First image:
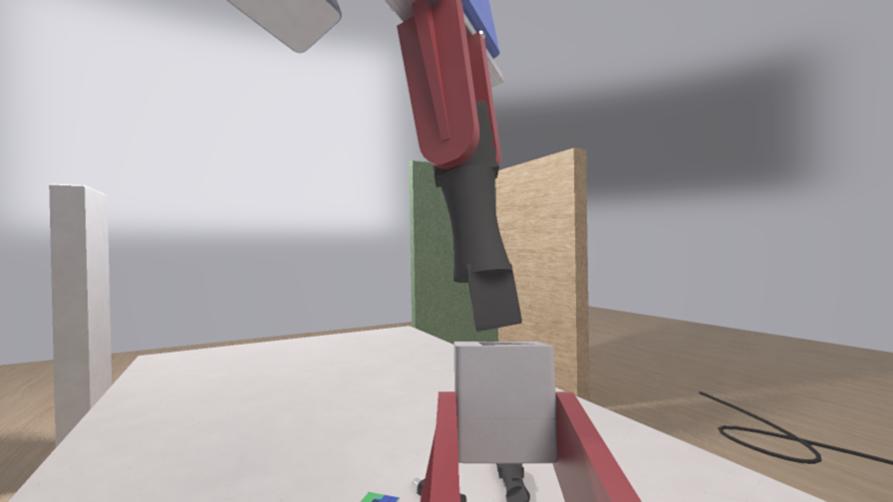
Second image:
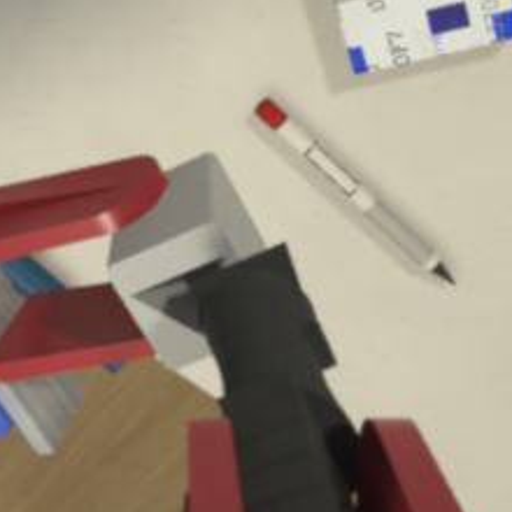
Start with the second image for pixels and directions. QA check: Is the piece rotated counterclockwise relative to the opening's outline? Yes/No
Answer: No
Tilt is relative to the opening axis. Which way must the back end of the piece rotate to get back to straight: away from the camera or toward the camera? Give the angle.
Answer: Away from the camera, 9.8°
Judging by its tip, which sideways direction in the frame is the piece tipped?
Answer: Left
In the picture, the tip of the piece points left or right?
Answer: left
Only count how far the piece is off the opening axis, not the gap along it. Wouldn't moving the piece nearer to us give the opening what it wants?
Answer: No
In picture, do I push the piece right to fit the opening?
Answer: No
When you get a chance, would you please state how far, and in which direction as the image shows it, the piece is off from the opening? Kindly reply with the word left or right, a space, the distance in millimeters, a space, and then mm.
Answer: right 11.2 mm
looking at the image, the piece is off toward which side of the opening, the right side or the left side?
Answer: the right side
